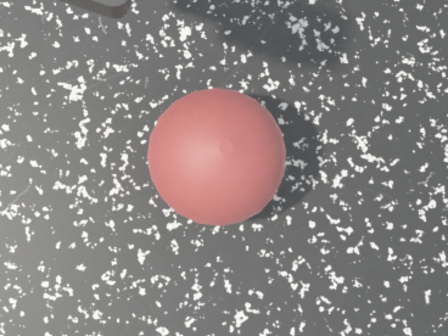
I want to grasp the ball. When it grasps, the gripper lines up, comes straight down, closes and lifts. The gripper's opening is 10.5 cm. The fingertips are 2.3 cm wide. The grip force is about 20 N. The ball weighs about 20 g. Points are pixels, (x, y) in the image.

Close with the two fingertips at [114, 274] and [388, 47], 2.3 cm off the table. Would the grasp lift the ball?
Yes
